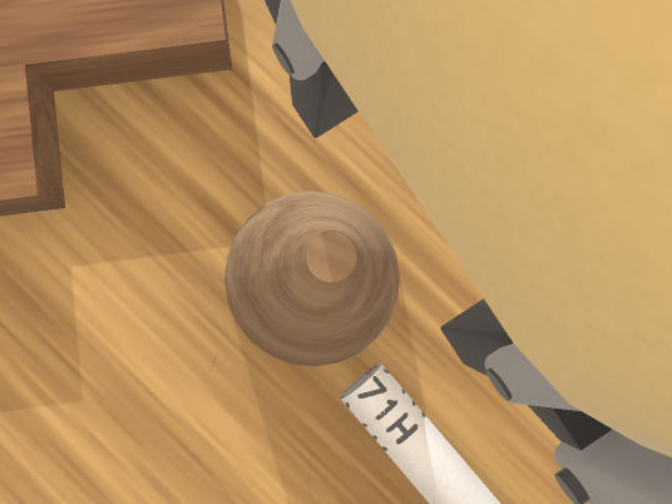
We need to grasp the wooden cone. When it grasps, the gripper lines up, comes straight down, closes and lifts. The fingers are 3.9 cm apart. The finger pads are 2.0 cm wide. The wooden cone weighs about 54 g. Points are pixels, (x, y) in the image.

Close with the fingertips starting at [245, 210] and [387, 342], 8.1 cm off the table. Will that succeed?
Yes
